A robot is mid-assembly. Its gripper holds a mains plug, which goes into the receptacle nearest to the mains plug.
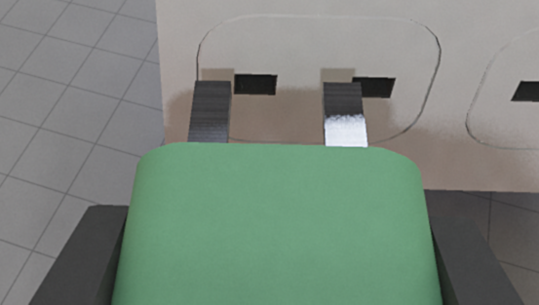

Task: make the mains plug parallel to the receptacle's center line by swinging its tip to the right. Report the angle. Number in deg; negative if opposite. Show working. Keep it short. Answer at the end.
Tip at (276, 87)
30 mm back along its center line: (274, 241)
If it were straight, that would be at (285, 240)
The difference has a component of 10.4 px to the left
At about 6.99 px/mm, that's 10.4 / 6.99 = 1.5 mm
Its tail end leans asin(1.5 / 30) = 3° that way, so its tip points to the right
=> -3
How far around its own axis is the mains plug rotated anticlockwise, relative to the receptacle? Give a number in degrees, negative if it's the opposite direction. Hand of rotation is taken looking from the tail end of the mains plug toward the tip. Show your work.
Across its tip, its midline runs from (196, 85) to (359, 88)
Matched to the receptacle, that would run from (195, 82) to (358, 92)
So it's rolled about 4° anticlockwise
=> +4
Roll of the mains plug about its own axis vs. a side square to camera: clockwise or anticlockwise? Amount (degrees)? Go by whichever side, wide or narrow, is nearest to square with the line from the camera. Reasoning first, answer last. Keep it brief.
Across its tip, its midline runs from (196, 85) to (359, 88)
Square to the camera, that would run from (196, 85) to (359, 88)
So it's rolled about 0°
=> 0°
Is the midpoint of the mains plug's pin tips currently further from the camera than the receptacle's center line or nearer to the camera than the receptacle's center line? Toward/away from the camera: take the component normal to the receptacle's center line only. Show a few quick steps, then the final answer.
Tip at (276, 87), receptacle at (313, 86)
Gap along the axis ≈ 7.2 mm
Pushed straight in, it lands at (274, 58)
Its miss has a component of 30.8 px nearer to the camera
Scale that way ≈ 3.74 px/mm
Offset = 30.8 / 3.74 = 8.2 mm
=> Nearer
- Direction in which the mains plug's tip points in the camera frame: [0.08, -0.72, 0.69]
